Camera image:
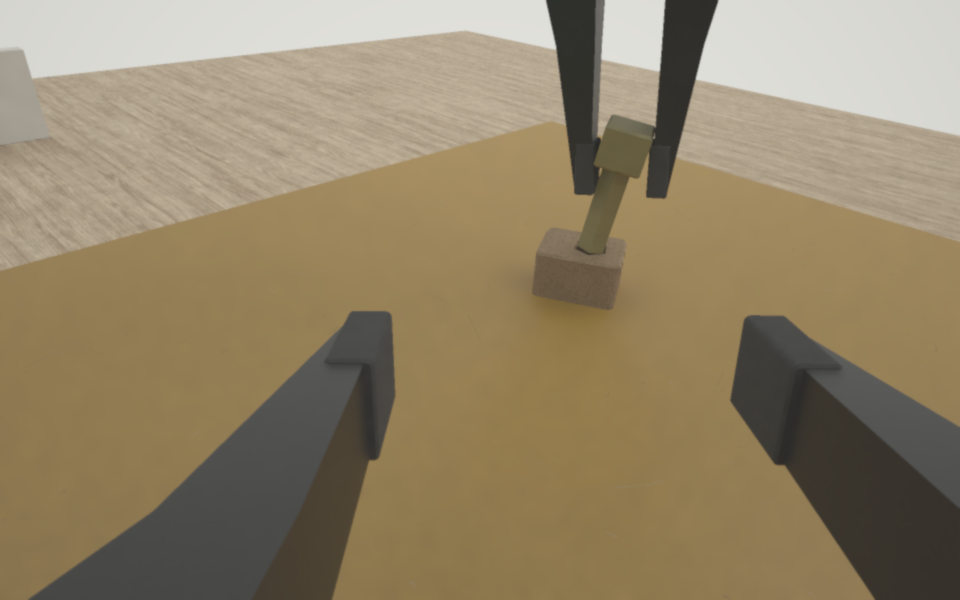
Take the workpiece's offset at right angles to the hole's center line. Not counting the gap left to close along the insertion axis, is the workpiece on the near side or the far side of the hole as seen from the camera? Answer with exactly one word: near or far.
near
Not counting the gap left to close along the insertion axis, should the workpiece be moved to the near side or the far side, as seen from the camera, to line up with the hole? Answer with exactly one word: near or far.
far
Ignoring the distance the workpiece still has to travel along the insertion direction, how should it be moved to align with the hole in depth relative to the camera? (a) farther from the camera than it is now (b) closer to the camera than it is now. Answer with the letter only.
a
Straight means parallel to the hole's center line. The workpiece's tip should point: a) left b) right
b
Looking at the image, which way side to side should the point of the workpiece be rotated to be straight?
Right
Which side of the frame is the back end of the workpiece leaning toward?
Right
